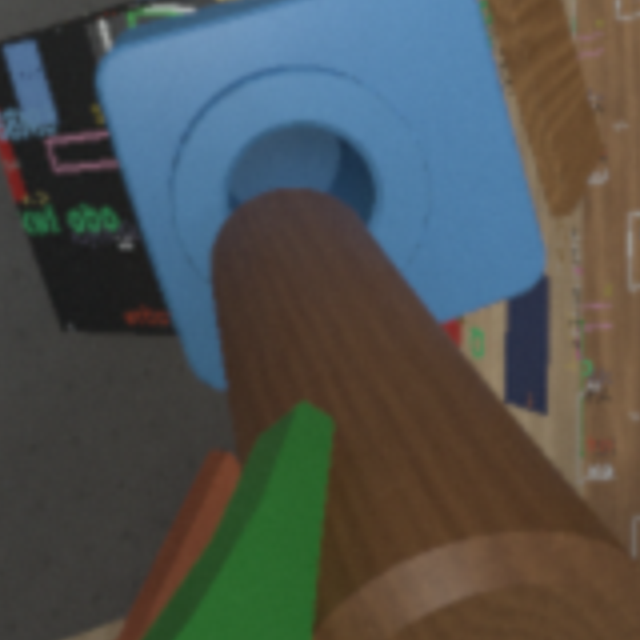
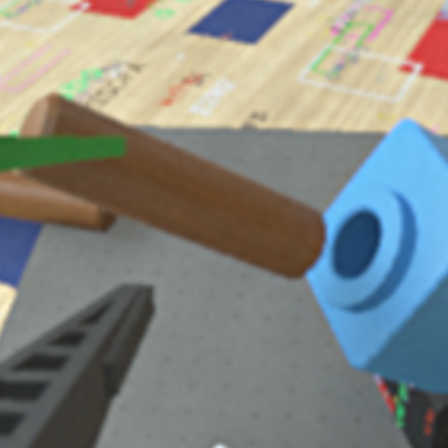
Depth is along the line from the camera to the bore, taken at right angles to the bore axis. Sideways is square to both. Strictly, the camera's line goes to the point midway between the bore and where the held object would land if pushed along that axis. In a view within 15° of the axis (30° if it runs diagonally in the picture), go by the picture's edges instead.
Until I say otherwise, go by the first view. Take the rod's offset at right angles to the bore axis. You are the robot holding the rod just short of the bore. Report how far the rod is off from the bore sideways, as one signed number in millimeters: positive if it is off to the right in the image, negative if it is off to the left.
-5 mm
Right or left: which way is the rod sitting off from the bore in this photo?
left
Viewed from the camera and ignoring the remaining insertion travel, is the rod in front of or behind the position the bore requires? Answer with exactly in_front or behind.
behind
